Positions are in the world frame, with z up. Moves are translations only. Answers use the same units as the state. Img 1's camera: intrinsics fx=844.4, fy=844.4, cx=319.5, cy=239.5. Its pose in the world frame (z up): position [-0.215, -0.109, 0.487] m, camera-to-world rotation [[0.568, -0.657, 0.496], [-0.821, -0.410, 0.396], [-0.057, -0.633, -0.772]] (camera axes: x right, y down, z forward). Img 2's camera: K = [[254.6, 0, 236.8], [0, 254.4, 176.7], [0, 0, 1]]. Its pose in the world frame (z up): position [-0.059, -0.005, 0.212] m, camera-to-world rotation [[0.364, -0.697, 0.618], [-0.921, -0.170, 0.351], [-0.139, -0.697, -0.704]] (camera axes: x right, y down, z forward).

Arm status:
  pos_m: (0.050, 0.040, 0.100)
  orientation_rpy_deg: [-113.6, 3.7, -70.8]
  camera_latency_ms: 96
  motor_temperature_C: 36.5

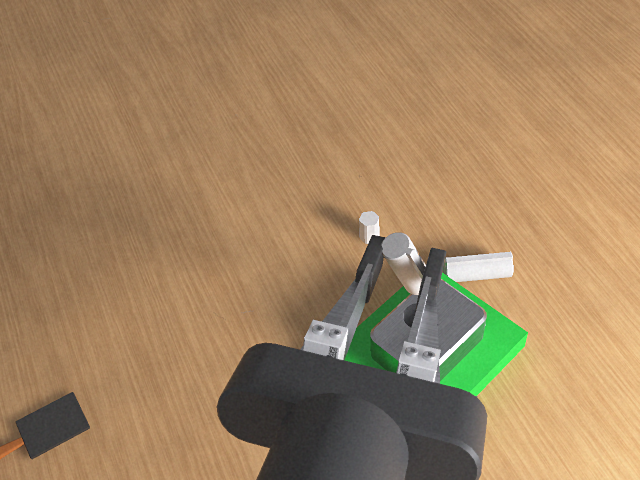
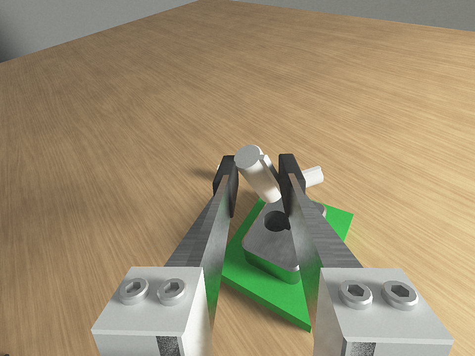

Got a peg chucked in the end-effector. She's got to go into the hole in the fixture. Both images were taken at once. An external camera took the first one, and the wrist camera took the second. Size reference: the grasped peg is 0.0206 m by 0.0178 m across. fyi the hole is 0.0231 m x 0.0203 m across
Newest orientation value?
[-113.6, 3.7, -70.8]
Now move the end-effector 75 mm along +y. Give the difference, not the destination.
(0.000, 0.075, 0.000)
